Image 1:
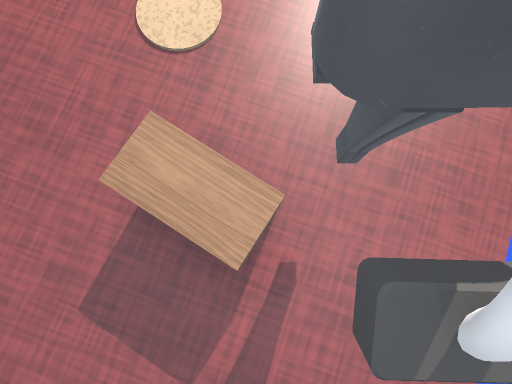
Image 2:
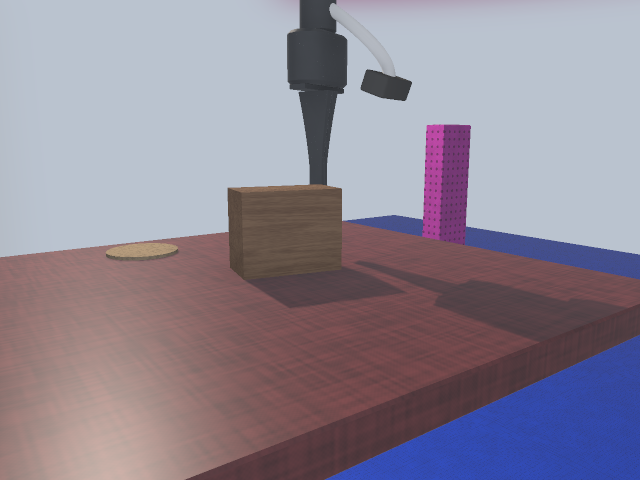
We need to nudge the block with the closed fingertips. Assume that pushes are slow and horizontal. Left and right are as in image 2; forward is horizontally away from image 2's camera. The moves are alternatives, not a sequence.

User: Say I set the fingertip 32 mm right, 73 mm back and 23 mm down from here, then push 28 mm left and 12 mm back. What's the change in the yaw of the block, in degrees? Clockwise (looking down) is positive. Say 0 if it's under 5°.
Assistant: 0

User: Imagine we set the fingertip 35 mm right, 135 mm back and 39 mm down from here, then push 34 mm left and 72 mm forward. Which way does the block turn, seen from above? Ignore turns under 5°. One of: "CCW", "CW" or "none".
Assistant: CCW

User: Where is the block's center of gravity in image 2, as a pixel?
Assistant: (284, 228)

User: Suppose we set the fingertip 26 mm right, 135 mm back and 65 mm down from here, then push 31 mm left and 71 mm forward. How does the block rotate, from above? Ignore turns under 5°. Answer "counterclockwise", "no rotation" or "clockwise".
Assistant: counterclockwise

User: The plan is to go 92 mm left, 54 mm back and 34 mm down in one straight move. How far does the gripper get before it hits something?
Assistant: All the way

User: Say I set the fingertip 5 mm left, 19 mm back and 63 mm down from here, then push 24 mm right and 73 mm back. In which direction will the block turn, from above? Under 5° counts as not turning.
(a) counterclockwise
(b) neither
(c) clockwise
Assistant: c

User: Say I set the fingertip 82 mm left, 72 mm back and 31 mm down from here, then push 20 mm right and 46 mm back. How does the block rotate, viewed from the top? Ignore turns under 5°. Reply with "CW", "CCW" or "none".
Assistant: CCW

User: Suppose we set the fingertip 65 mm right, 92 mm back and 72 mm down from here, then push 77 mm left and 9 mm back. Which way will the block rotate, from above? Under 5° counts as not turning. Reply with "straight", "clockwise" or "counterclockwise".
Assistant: straight

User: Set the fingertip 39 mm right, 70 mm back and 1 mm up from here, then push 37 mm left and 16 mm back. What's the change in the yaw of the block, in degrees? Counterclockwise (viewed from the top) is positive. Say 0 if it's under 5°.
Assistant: 0

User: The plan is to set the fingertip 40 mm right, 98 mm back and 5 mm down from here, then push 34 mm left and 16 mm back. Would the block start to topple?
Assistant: No

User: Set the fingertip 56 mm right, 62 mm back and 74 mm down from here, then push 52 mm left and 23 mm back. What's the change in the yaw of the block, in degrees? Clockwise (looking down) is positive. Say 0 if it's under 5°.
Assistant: 0

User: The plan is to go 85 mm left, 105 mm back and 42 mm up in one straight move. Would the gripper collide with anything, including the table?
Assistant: No.

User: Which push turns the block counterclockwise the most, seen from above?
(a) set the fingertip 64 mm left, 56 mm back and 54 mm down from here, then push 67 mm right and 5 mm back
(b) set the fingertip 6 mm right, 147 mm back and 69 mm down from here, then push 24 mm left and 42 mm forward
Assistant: (b)

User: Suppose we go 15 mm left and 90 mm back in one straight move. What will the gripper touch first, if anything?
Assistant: The block
